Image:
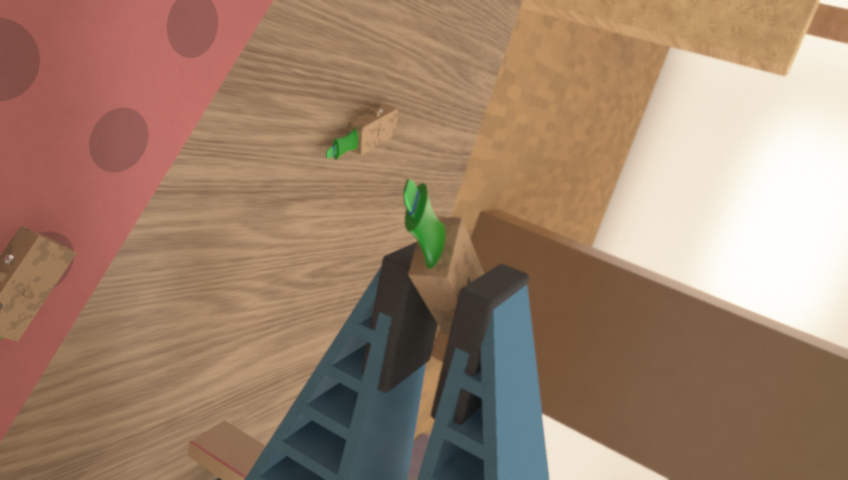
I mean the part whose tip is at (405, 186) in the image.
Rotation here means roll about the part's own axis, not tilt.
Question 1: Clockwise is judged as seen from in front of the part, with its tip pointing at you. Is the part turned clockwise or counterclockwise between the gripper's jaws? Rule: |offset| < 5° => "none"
counterclockwise
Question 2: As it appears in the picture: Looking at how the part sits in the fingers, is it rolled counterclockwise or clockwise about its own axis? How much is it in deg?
17° counterclockwise
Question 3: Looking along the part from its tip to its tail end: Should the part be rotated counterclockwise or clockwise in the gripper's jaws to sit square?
clockwise
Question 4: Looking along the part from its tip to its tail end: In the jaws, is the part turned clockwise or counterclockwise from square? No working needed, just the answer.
counterclockwise
